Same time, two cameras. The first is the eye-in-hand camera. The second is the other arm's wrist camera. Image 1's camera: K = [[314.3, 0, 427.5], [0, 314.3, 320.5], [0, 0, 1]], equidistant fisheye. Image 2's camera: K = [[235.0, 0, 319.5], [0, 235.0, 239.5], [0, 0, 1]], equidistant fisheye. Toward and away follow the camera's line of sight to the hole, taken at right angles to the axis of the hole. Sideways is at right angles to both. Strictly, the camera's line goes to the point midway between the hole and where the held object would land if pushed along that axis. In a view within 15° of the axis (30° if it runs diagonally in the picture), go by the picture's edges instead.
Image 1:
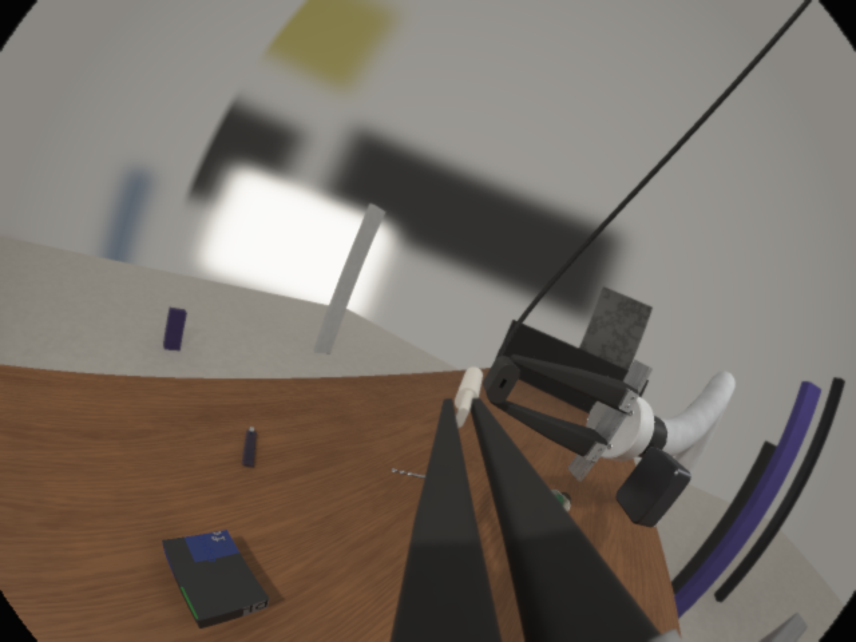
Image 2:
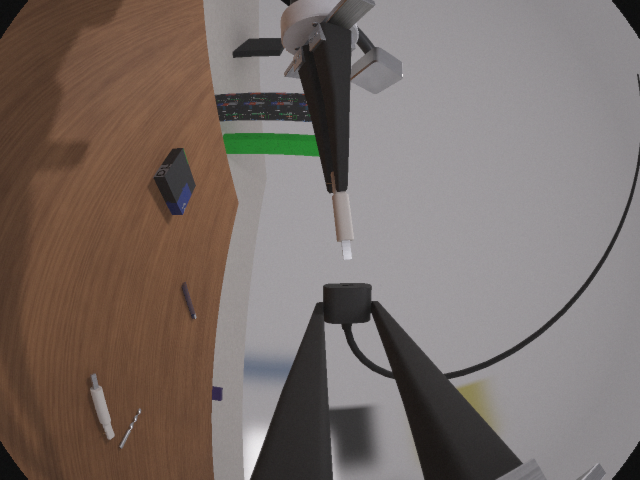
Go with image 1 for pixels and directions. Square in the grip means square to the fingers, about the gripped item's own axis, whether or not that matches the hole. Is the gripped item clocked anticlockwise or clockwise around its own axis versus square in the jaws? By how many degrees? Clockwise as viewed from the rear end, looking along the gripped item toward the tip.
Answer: Unclear from this view: probably between 27 deg clockwise and 12 deg anticlockwise. A closer look or another angle would help.

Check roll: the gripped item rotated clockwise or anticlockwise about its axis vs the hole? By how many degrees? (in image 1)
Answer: Unclear from this view: probably between 0 deg and 38 deg anticlockwise. A closer look or another angle would help.

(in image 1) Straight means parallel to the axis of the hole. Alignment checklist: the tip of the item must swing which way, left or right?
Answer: left

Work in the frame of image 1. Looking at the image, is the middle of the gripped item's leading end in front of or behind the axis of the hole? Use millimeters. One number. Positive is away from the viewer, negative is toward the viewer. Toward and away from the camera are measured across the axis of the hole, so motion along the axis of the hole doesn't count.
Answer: -20

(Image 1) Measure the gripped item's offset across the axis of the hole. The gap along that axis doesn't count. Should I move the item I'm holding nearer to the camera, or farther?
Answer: I should move it farther.
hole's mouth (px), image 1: (502, 383)
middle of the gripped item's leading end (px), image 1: (475, 370)
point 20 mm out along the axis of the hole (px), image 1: (509, 395)
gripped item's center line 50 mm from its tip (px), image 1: (464, 406)
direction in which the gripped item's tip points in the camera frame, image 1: [0.23, -0.15, 0.96]
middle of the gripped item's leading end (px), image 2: (347, 259)
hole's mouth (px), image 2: (347, 285)
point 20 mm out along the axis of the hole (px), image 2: (348, 249)
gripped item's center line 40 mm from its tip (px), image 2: (340, 200)
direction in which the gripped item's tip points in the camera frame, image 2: [0.10, 0.98, -0.15]
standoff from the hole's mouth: 12 mm
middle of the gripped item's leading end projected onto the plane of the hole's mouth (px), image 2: (347, 278)
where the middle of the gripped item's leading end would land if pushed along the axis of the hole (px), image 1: (472, 364)

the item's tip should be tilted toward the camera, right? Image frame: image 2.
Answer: no
